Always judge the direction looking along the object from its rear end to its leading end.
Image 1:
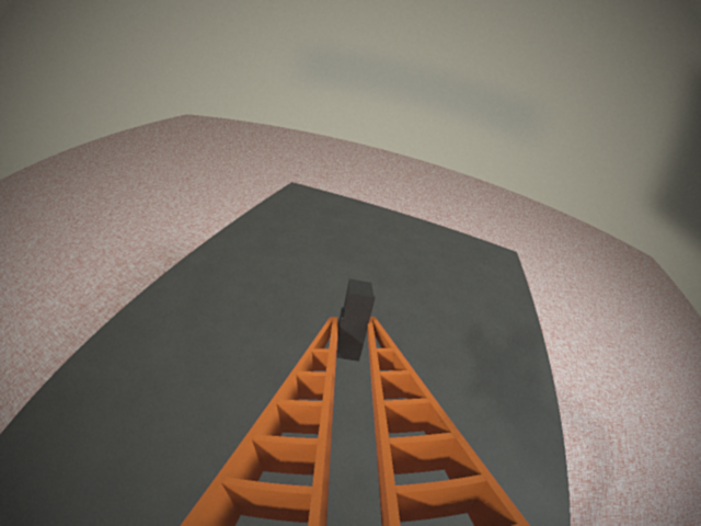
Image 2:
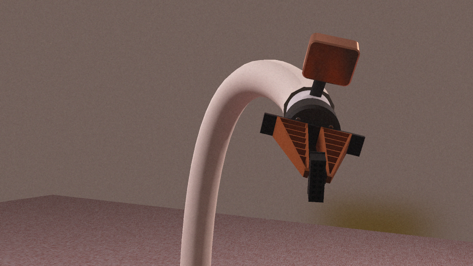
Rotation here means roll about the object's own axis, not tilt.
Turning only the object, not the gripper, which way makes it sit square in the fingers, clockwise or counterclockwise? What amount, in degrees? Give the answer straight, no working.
Counterclockwise, 11.4°
